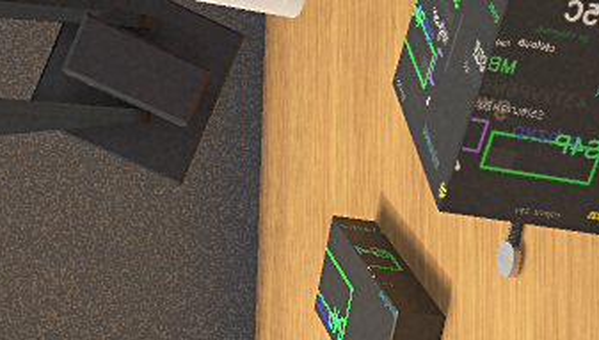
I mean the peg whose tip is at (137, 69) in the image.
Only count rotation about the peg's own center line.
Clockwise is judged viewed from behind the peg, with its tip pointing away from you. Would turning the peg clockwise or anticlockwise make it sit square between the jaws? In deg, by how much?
20.1 degrees clockwise

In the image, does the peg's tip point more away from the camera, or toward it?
Toward
